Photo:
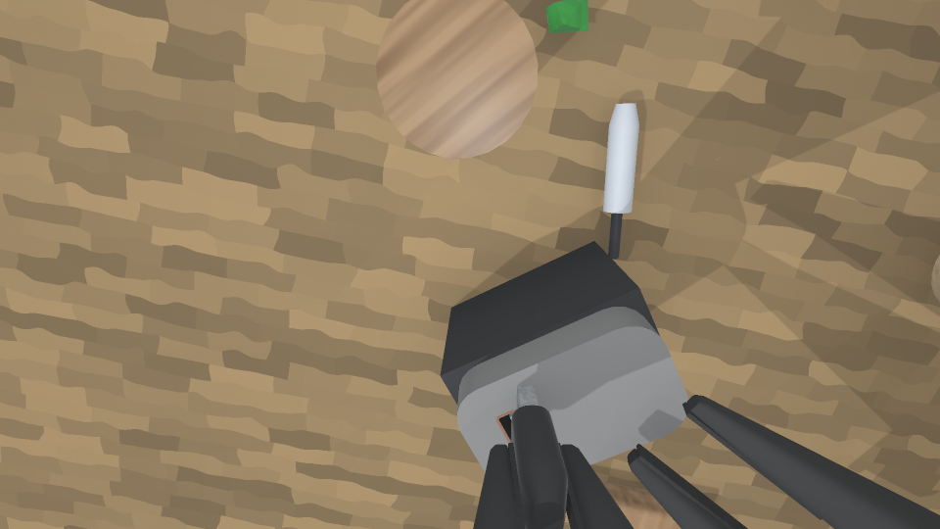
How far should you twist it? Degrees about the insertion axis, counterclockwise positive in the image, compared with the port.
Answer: +27
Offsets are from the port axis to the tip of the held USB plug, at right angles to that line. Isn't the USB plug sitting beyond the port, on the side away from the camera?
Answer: No
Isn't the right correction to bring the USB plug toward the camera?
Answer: No
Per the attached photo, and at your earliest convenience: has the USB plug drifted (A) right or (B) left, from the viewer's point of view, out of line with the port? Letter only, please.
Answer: A
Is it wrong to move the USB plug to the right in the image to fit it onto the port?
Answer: Yes
